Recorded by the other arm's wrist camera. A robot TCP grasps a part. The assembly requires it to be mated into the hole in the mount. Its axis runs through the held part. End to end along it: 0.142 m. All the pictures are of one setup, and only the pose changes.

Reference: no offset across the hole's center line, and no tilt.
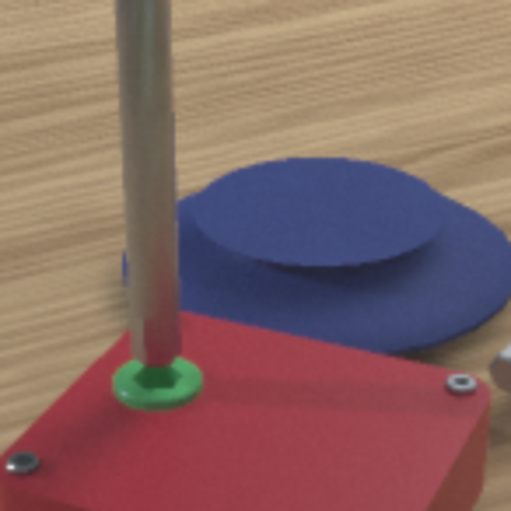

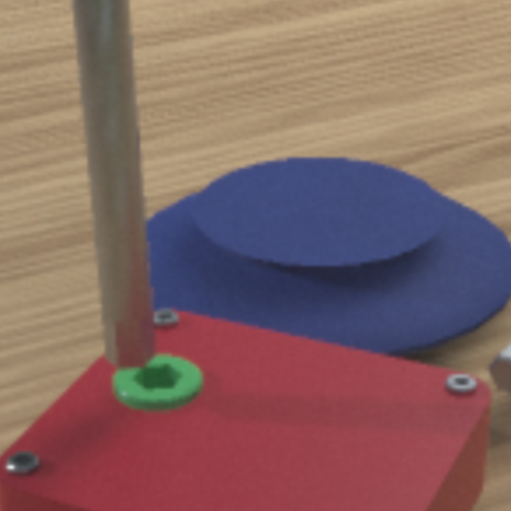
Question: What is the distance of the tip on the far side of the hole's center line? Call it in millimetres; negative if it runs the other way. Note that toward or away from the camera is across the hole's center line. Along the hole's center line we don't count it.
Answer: -4.2
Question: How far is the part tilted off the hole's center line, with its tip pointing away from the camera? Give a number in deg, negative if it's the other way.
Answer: 0
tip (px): (131, 359)
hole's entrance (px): (157, 376)

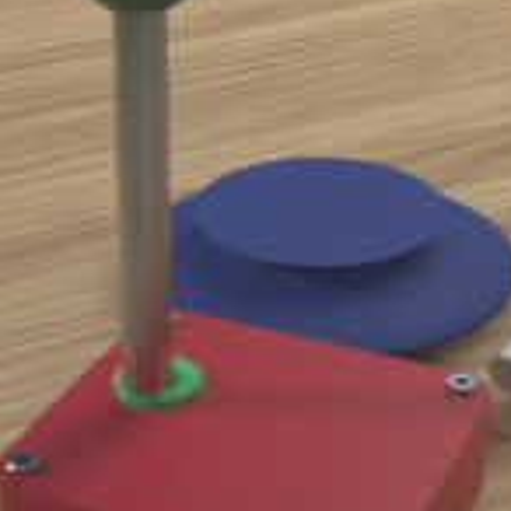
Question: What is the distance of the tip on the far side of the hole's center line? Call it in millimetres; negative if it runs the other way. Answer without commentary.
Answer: -2.7
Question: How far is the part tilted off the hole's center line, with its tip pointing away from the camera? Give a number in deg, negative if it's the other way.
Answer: -2
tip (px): (147, 383)
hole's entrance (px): (157, 376)

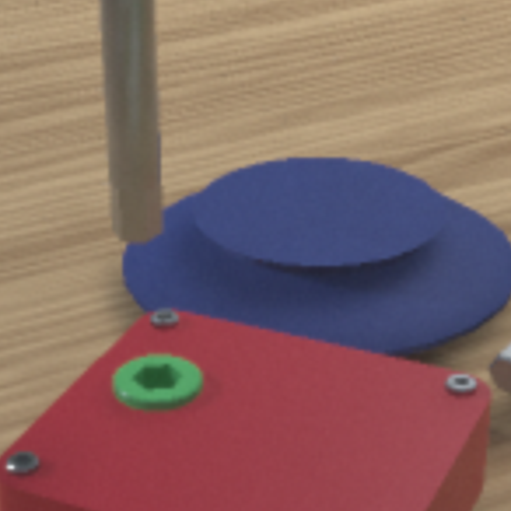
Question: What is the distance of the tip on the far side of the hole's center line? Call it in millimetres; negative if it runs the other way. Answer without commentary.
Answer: 1.1
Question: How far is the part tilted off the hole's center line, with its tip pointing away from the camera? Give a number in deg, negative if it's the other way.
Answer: 0
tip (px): (137, 233)
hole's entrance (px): (157, 376)
